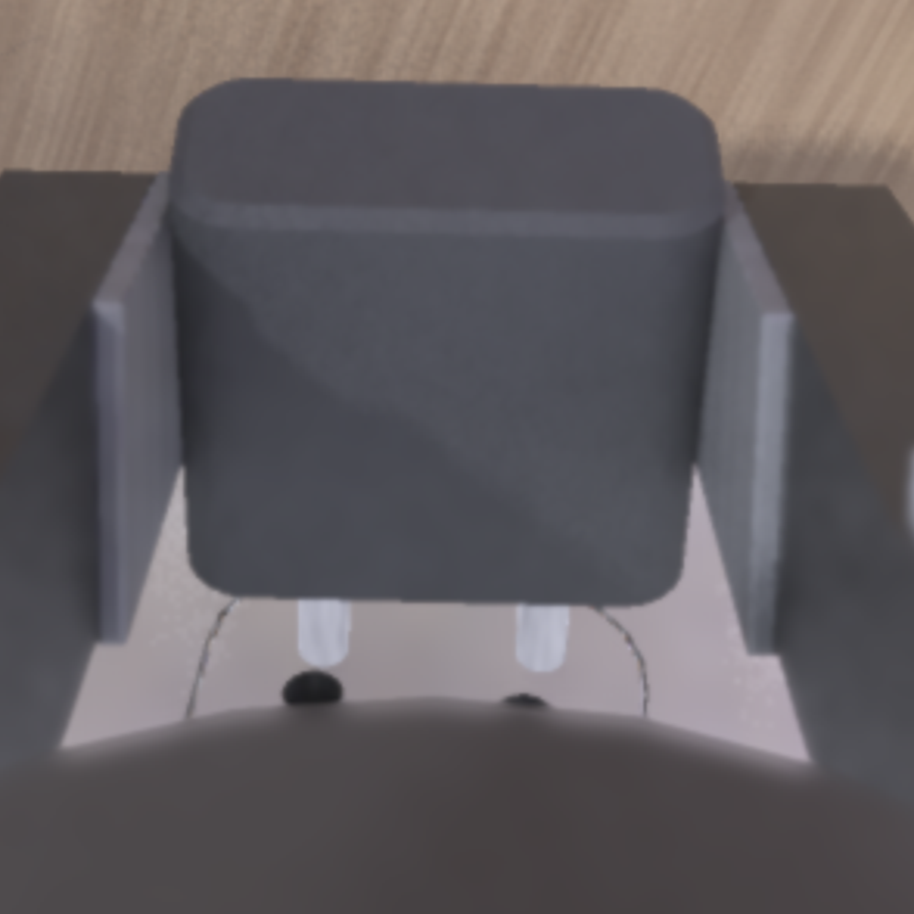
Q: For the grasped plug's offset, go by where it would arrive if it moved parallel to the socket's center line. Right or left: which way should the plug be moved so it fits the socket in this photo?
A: left
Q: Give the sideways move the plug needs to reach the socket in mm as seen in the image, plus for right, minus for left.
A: -1.1 mm
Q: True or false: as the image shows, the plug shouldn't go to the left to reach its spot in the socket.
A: False
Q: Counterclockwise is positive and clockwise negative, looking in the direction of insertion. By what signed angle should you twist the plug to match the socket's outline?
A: -6°
